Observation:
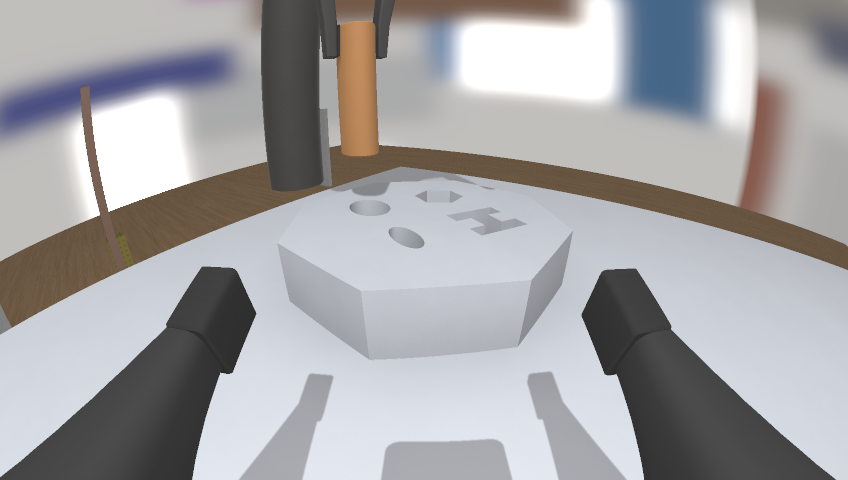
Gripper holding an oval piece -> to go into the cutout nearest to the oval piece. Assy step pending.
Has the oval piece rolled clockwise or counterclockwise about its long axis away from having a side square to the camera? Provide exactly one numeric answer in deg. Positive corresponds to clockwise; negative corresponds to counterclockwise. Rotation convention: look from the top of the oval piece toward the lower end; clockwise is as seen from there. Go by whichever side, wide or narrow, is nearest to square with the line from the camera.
-20.3
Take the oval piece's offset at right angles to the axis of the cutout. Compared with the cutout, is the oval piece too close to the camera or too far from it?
Too far
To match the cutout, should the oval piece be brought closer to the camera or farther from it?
Closer
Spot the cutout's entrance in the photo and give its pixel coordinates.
(369, 207)
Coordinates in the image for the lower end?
(360, 153)
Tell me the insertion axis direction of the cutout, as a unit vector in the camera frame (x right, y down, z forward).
[0.00, 0.91, 0.41]
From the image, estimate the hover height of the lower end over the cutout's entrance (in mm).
32.0 mm
